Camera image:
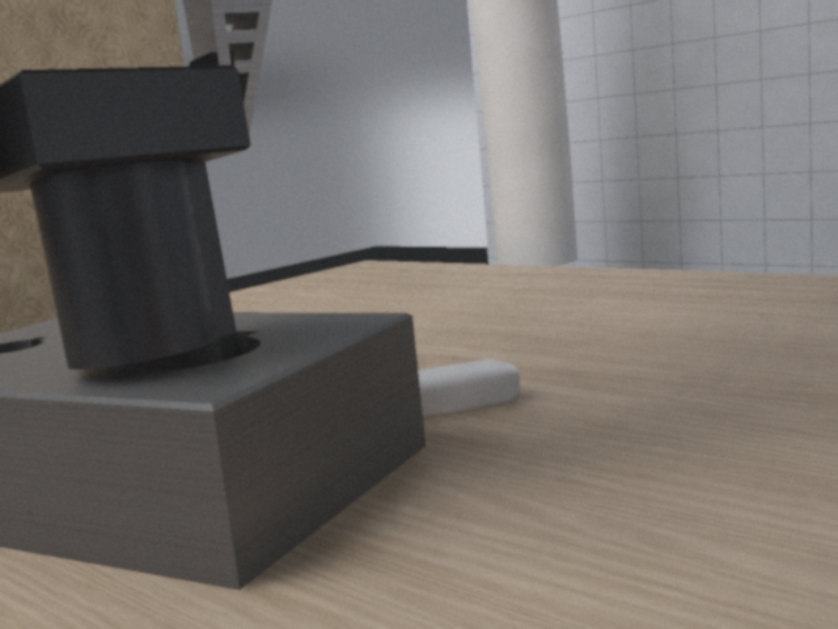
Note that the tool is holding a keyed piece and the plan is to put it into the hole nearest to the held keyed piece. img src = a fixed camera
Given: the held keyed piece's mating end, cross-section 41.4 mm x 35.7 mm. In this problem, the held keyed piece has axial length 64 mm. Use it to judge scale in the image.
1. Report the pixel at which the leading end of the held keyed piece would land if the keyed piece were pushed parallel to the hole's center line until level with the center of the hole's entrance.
(146, 366)
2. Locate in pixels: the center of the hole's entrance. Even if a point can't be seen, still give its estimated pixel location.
(191, 351)
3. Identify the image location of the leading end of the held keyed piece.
(144, 352)
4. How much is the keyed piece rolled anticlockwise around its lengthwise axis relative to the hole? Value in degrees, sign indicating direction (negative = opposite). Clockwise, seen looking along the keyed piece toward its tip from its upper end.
-21
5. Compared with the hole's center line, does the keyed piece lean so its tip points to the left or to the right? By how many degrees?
2° right
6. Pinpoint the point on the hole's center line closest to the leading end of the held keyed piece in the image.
(189, 338)
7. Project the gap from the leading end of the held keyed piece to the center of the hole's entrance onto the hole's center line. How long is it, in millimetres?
3.6 mm
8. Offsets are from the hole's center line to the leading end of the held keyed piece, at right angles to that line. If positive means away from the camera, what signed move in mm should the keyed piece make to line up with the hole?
+9.4 mm
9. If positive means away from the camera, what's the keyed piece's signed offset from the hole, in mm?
-9.4 mm
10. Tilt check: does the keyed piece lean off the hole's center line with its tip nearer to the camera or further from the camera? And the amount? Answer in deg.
5° nearer
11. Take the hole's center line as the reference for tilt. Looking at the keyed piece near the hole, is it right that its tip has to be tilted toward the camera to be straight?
No
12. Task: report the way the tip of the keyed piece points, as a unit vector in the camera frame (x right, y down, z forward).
[0.16, 0.98, 0.12]
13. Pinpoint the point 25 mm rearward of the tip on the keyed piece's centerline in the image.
(124, 251)
